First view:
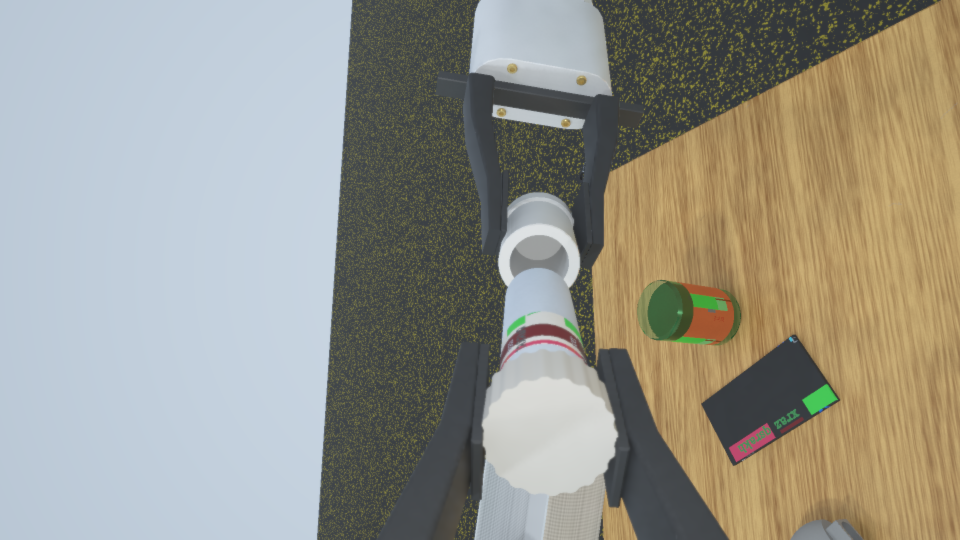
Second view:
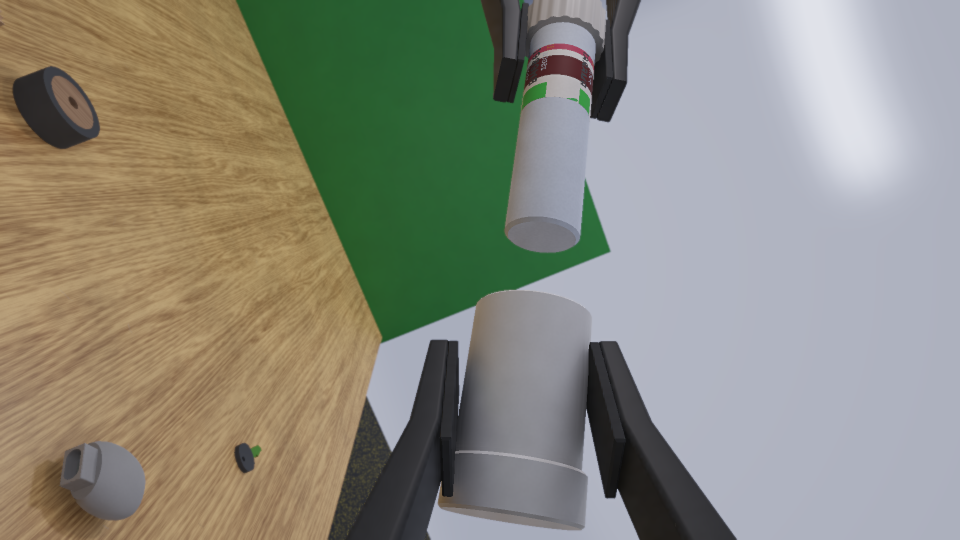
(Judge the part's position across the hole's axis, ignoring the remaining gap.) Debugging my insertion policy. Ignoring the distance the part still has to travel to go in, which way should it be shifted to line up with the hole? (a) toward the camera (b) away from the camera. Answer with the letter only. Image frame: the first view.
a
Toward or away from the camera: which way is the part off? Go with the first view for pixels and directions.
Away from the camera
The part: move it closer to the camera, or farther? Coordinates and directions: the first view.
Closer
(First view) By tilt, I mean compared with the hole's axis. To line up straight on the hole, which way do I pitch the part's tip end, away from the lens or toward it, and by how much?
Toward the lens, 2.5°
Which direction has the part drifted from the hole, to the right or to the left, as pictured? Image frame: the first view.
It has drifted to the left.
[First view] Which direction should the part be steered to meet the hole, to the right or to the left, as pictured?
It should be steered to the right.
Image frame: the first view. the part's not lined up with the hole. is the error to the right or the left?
to the left
